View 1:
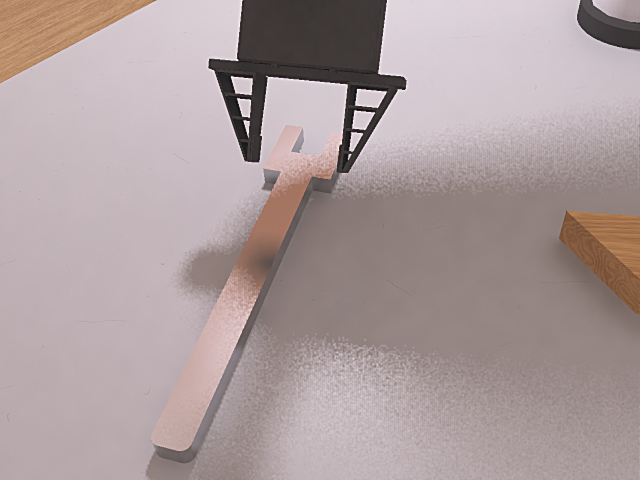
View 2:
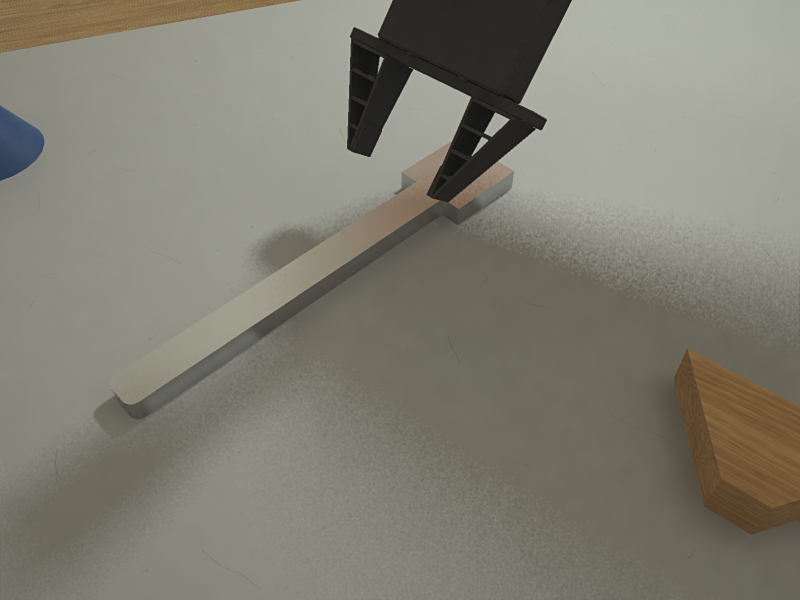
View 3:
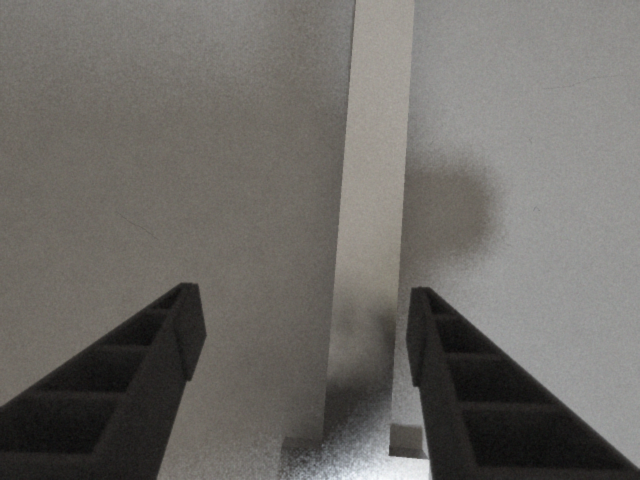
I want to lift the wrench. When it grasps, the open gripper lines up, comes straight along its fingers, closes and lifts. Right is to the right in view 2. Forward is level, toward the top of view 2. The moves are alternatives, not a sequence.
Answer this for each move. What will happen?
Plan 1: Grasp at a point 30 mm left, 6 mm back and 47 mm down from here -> It's held firmly, and lifts cleanly.
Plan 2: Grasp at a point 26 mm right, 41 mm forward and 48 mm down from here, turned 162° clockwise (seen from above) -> It slips out of the fingers as they lift.
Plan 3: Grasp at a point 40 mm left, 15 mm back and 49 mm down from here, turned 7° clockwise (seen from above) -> It's held firmly, and lifts cleanly.
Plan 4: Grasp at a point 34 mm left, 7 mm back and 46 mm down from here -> It's held firmly, and lifts cleanly.
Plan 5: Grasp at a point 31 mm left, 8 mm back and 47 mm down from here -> It's held firmly, and lifts cleanly.
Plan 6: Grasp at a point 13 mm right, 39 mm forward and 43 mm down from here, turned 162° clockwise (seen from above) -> It slips out of the fingers as they lift.
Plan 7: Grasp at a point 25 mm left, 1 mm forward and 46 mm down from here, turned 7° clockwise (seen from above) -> It's held firmly, and lifts cleanly.
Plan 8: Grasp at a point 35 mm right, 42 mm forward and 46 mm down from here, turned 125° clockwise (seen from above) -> A finger hits the wrench on the way in.
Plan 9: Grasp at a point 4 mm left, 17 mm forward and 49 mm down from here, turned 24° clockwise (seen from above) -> It swings in the fingers, since they grip too far from its center of mass.
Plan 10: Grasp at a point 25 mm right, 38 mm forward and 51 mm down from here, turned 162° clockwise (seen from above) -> A finger hits the wrench on the way in.
